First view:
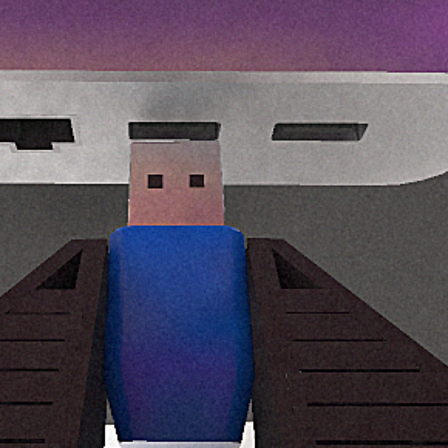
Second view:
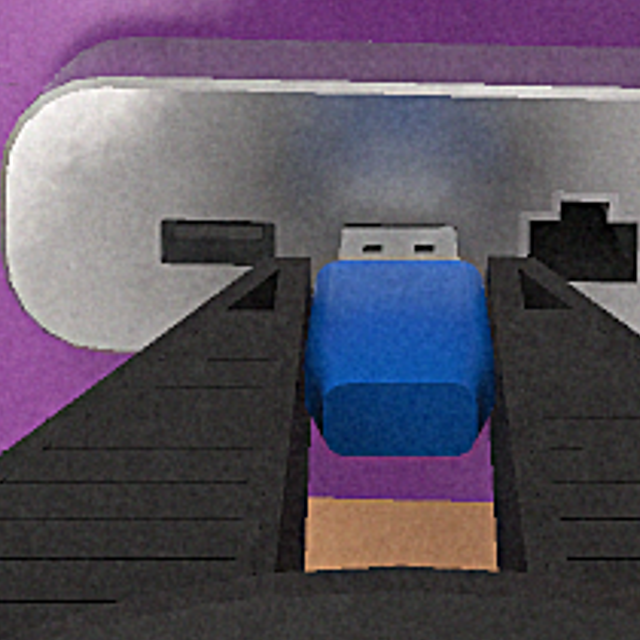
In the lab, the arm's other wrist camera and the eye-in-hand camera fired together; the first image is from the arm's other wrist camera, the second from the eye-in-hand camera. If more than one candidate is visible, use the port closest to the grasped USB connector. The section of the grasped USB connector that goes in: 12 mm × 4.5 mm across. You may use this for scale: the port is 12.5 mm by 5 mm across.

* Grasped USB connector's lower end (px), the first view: (175, 148)
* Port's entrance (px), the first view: (174, 131)
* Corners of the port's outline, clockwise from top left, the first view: (127, 121), (221, 122), (218, 140), (128, 139)
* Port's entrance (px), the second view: (400, 247)
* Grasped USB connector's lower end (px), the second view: (398, 246)
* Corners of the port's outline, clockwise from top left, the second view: (342, 223), (458, 226), (457, 271), (341, 268)
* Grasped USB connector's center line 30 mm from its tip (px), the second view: (399, 397)
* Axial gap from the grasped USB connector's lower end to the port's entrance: 2.1 mm
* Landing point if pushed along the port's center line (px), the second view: (398, 238)
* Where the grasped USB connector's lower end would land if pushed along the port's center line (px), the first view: (175, 134)
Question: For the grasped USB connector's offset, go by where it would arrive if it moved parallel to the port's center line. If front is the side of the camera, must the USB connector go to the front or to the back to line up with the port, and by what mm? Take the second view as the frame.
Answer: To the back, 1.0 mm.
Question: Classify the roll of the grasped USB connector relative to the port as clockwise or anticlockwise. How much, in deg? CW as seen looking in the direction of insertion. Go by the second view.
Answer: Anticlockwise, 2°
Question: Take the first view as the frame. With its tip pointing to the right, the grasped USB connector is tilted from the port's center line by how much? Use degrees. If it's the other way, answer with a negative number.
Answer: 0
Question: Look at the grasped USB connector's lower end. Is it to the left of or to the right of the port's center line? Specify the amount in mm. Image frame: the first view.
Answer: Right, 0.2 mm
